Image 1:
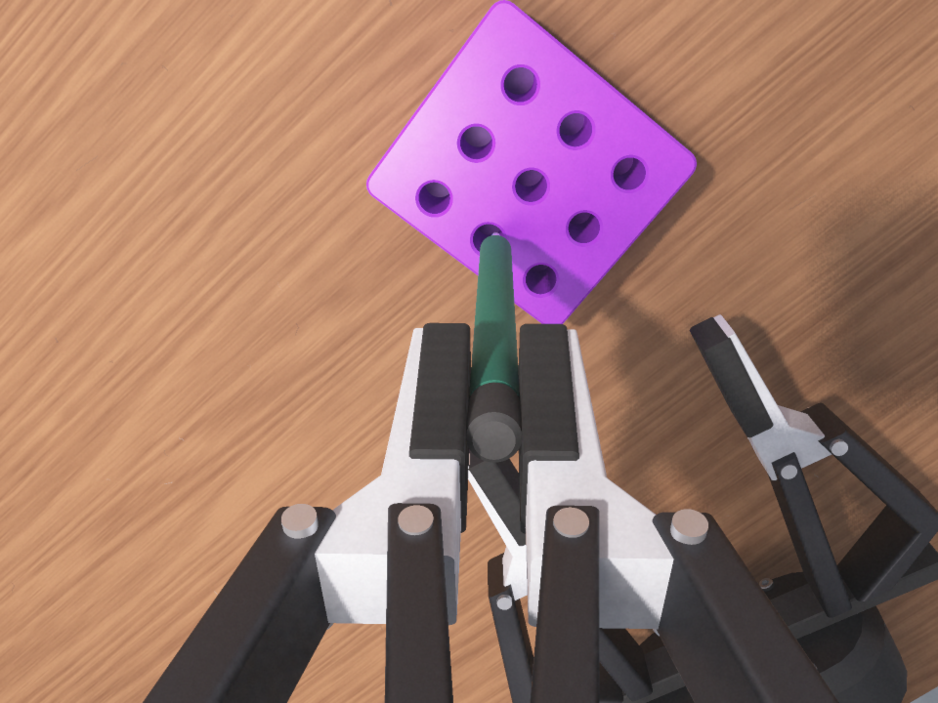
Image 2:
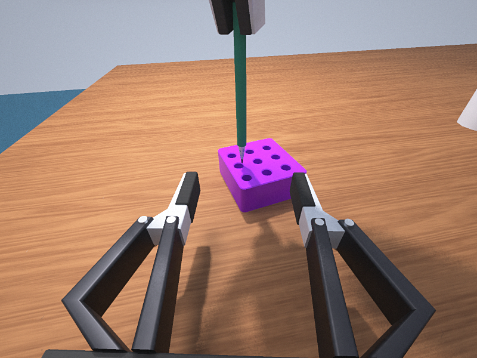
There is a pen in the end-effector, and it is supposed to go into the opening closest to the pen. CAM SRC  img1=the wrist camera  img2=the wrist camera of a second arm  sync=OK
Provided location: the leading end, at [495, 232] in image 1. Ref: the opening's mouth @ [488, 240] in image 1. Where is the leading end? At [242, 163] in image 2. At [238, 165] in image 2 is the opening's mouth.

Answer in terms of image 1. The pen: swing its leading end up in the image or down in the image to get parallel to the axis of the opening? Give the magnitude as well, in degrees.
0°
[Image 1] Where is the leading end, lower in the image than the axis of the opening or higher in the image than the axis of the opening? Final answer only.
Higher
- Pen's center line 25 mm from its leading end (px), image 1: [495, 255]
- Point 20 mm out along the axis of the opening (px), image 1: [487, 258]
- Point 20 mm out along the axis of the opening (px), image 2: [238, 146]
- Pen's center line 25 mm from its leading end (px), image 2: [241, 139]
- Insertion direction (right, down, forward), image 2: [0.02, 0.79, 0.62]
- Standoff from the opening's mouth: 1.7 mm
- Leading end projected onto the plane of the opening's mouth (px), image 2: [242, 164]
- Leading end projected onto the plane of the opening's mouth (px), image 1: [495, 231]
